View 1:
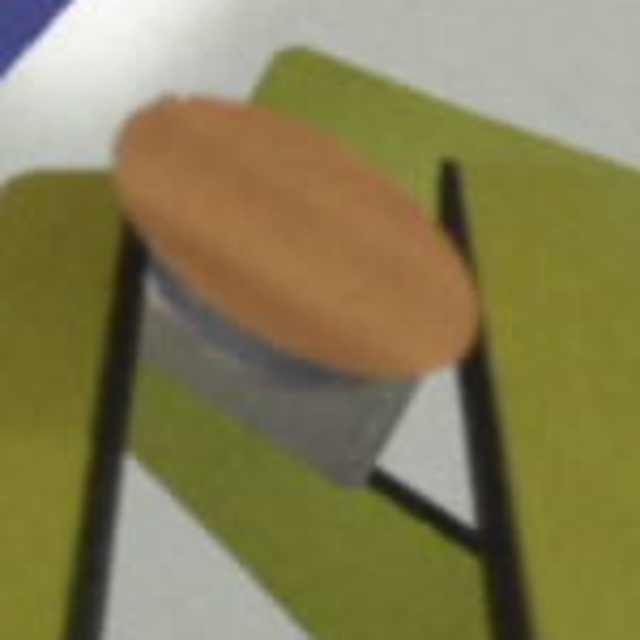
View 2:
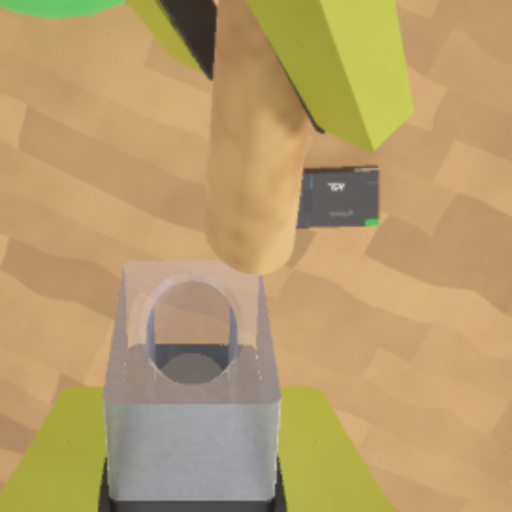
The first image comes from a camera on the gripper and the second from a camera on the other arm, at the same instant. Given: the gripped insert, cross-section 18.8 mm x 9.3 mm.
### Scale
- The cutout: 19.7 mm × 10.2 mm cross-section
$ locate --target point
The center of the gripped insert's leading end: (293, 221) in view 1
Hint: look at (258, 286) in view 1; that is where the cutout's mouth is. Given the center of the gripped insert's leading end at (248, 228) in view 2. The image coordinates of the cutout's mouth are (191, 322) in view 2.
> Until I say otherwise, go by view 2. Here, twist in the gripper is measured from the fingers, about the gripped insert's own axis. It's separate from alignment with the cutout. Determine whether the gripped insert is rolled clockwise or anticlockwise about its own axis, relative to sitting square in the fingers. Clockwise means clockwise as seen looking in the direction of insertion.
Clockwise
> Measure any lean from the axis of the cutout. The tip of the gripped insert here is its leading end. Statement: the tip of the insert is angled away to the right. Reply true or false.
false
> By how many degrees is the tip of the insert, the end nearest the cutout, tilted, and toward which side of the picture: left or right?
3° to the left
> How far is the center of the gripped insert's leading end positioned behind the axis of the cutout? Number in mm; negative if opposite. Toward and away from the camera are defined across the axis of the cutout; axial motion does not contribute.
0.6
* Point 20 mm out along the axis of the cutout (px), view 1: (245, 320)
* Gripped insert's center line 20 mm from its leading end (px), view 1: (293, 227)
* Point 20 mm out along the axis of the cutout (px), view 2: (191, 154)
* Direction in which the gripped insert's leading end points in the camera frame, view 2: [-0.05, 0.90, 0.44]
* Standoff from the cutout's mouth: 11.5 mm
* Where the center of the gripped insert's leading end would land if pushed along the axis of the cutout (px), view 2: (244, 320)
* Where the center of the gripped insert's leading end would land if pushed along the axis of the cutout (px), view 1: (296, 210)
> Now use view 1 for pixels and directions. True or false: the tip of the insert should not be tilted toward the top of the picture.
False
